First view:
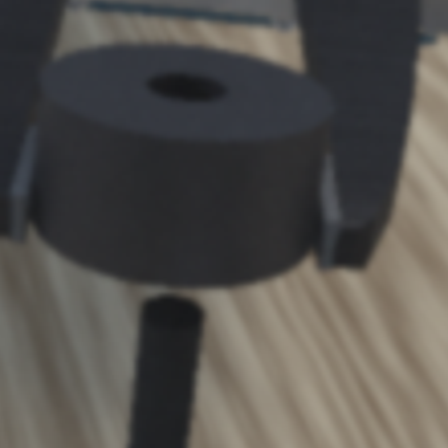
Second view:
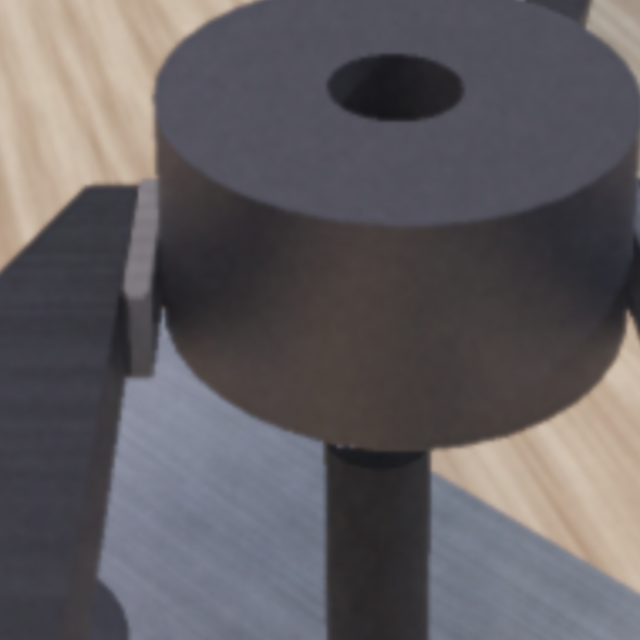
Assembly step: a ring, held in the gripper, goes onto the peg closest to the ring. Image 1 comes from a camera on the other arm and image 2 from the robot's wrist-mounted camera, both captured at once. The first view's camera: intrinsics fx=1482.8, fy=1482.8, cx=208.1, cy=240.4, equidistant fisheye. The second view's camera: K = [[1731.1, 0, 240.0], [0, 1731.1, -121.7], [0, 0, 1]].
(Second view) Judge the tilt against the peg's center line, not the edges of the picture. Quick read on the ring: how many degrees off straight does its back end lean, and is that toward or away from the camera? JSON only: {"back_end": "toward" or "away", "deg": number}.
{"back_end": "toward", "deg": 6.0}

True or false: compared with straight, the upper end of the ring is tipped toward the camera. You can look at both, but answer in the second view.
True

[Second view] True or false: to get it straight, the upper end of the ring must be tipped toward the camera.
False

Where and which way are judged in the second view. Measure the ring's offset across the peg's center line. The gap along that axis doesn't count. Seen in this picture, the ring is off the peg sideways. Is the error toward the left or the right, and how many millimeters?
Toward the right, 1.0 mm

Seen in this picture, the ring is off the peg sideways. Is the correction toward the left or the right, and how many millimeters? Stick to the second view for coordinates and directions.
Toward the left, 1.0 mm

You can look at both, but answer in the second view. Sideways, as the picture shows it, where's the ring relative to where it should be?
Too far right
